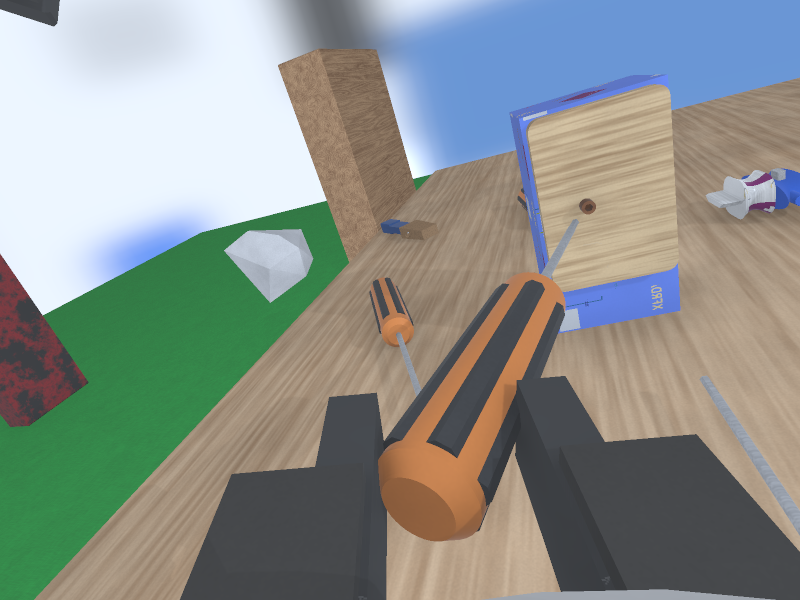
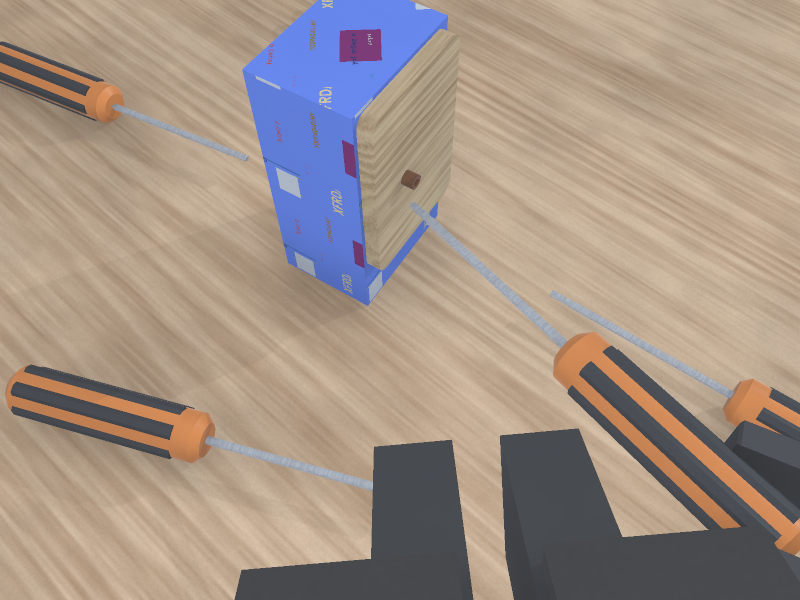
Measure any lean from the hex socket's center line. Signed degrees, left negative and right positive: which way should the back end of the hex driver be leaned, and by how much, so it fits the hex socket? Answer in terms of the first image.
+20.5°
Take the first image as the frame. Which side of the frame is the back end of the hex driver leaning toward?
Left
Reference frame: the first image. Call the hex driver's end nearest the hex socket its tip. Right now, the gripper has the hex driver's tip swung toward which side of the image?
Right
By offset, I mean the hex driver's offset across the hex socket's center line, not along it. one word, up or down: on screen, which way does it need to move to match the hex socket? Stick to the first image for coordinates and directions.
up
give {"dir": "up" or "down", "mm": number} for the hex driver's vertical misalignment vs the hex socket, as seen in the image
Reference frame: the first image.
{"dir": "down", "mm": 6}
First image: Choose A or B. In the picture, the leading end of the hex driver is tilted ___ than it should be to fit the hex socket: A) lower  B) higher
B
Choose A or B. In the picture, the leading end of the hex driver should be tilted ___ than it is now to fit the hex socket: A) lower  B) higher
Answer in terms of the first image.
A
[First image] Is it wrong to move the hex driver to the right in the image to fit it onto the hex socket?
No
